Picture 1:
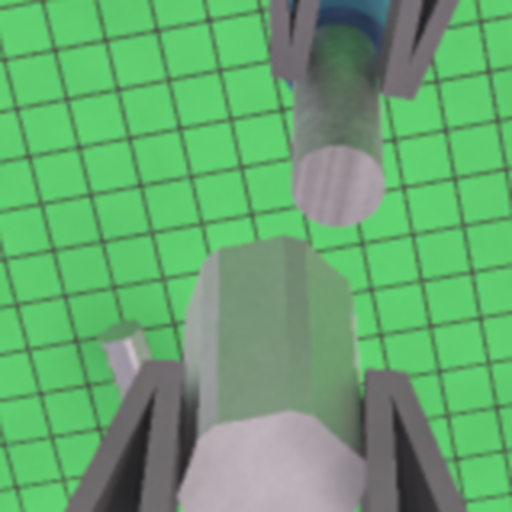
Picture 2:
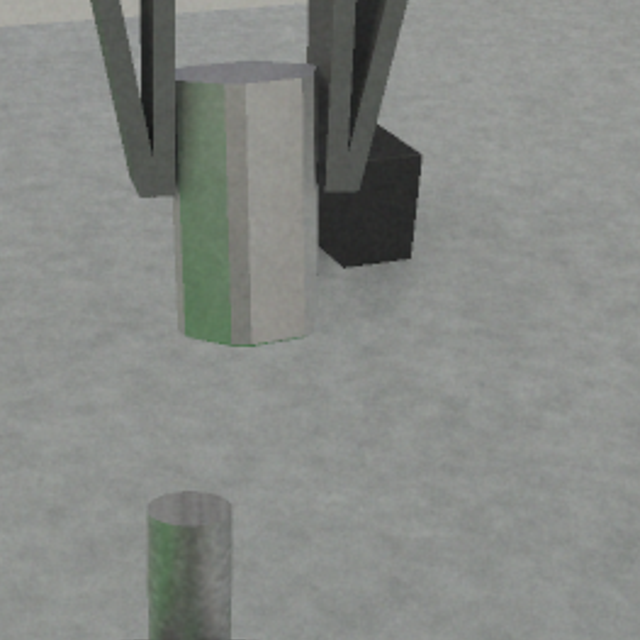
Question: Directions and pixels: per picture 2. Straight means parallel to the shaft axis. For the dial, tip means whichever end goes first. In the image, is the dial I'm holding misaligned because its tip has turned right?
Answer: Yes

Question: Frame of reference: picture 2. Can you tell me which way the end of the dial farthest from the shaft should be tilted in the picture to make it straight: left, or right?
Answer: Right

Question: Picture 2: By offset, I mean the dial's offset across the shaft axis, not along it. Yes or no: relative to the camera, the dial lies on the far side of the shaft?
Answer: Yes

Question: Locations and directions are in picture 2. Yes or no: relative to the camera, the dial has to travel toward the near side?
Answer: Yes

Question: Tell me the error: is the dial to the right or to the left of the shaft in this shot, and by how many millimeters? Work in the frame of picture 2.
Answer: To the right, 5.7 millimeters
